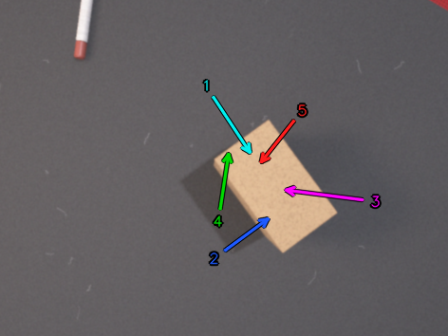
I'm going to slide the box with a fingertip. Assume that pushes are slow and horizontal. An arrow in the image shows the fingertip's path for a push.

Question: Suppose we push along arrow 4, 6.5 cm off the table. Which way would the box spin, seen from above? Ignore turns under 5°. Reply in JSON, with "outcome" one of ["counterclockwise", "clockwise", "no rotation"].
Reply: {"outcome": "clockwise"}
